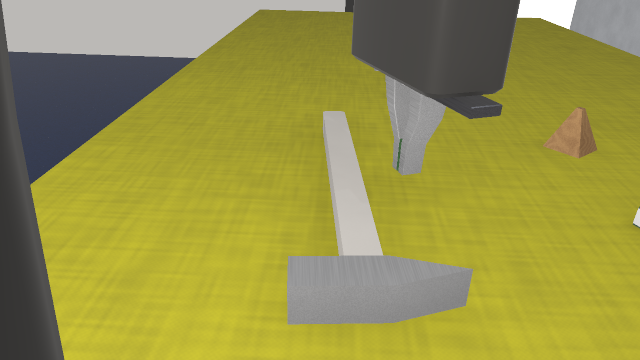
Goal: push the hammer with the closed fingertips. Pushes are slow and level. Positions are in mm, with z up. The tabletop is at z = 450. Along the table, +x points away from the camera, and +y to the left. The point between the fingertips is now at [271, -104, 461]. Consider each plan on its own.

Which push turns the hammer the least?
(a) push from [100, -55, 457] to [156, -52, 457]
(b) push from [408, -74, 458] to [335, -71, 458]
(b)

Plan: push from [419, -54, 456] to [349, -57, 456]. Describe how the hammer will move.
It slides along with almost no turn.

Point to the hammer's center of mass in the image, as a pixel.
[357, 264]
